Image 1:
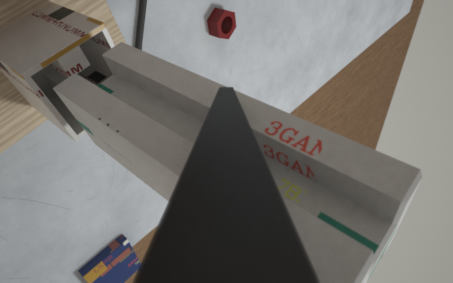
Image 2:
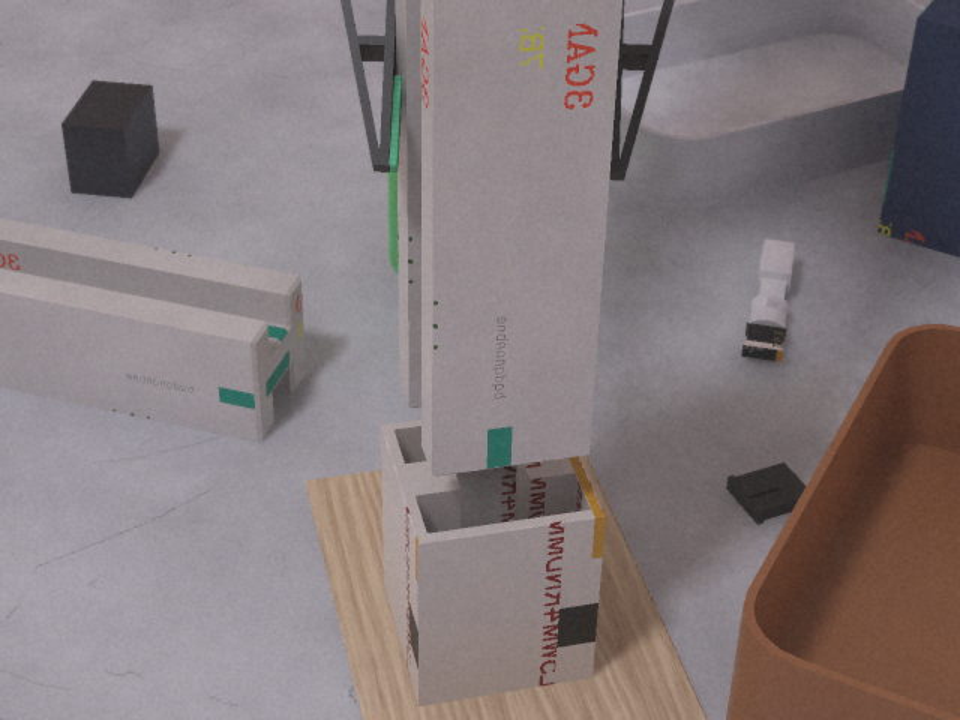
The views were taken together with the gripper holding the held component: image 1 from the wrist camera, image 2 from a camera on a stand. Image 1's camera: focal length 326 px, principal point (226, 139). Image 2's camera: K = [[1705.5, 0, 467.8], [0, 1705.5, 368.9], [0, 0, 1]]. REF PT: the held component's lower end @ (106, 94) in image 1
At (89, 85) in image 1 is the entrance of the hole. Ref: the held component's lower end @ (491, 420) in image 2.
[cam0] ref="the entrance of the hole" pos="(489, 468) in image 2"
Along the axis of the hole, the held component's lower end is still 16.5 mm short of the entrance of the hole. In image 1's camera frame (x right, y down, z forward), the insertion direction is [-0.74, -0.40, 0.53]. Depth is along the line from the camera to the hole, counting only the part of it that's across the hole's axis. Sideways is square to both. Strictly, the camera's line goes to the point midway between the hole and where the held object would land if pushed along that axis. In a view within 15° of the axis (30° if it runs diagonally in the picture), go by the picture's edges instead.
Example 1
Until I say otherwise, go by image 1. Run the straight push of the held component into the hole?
Yes. It's lined up and straight, so guide it straight in.
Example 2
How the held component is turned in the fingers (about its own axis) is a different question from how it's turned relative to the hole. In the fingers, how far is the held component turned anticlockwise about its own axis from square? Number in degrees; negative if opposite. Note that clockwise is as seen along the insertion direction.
16
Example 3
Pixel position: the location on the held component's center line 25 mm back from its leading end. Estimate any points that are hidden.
(134, 111)
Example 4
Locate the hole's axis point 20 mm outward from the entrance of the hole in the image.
(109, 97)
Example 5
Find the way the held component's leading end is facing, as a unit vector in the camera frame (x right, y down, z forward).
[-0.74, -0.40, 0.53]
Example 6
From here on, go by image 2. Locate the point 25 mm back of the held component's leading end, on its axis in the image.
(494, 340)
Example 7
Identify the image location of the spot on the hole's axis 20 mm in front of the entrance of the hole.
(491, 407)
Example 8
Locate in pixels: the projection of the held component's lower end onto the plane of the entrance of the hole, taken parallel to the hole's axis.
(490, 469)
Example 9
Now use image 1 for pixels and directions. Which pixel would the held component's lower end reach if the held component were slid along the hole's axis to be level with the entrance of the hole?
(90, 84)
